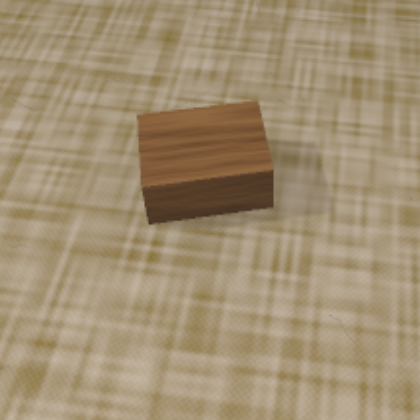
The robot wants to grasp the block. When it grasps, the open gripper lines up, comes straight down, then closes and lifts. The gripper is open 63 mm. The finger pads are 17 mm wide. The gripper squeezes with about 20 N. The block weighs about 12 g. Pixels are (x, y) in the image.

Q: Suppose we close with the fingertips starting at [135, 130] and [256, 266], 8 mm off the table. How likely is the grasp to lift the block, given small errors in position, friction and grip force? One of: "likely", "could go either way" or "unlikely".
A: likely
